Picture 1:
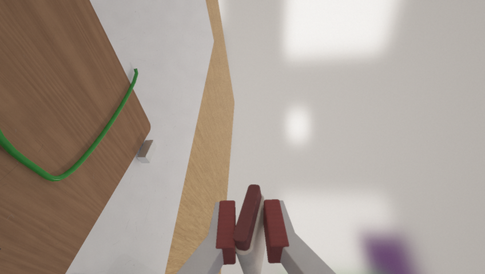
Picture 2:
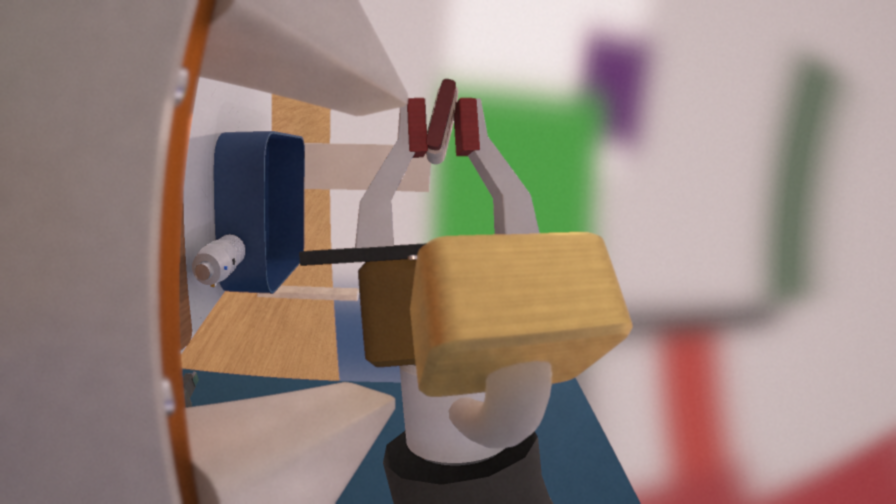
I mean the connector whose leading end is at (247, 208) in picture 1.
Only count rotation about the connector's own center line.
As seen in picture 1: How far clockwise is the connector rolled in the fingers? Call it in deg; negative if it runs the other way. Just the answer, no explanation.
17

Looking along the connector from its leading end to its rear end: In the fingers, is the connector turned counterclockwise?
no
